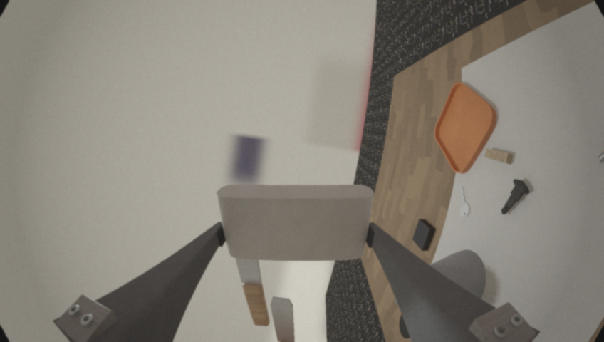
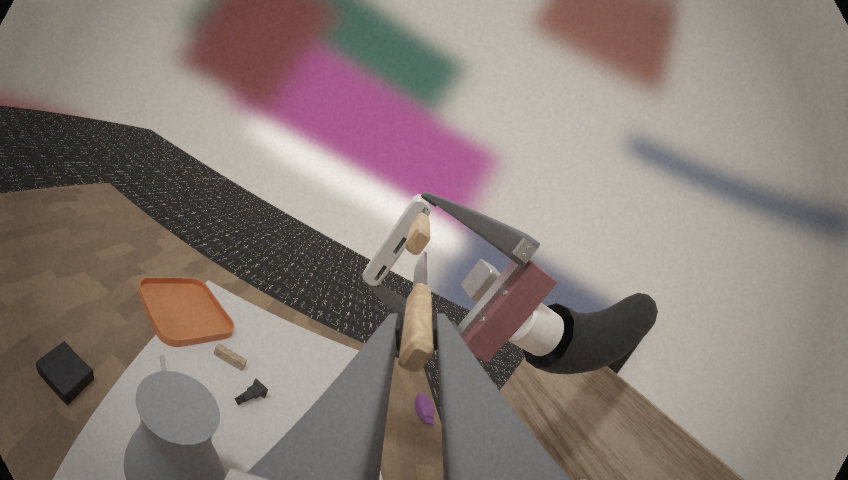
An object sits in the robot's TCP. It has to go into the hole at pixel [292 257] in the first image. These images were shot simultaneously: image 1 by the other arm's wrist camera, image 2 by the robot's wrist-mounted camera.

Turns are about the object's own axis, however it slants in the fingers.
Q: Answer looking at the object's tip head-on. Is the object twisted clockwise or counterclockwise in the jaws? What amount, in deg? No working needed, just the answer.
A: Counterclockwise, 30°

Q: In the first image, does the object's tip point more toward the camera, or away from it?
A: Toward
